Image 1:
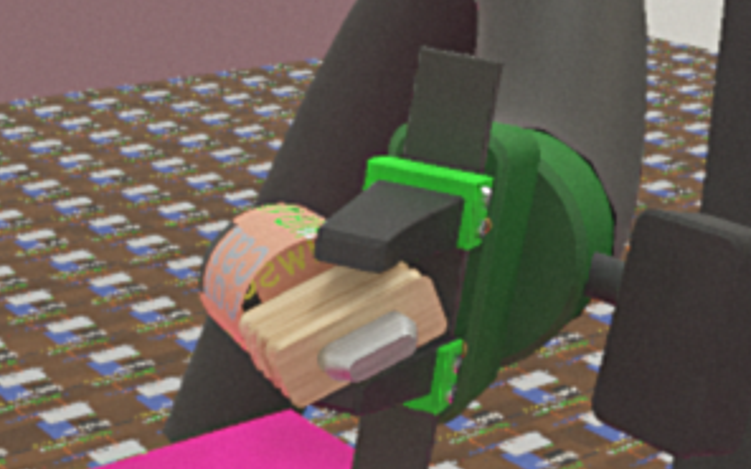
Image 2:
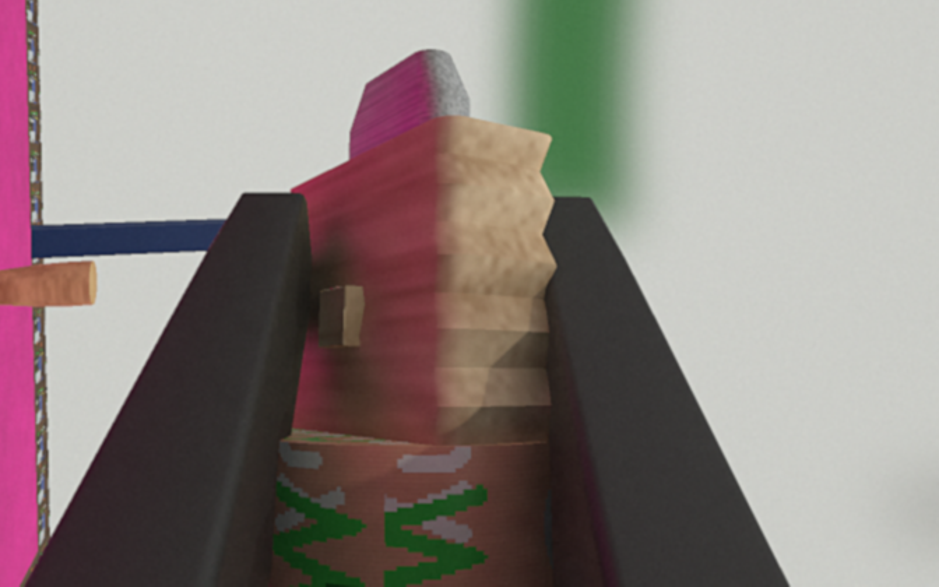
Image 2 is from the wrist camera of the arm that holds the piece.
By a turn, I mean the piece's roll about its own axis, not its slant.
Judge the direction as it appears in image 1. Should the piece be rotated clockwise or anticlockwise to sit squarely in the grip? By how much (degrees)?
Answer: clockwise, 31.9°
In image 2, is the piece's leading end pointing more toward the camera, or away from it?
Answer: away
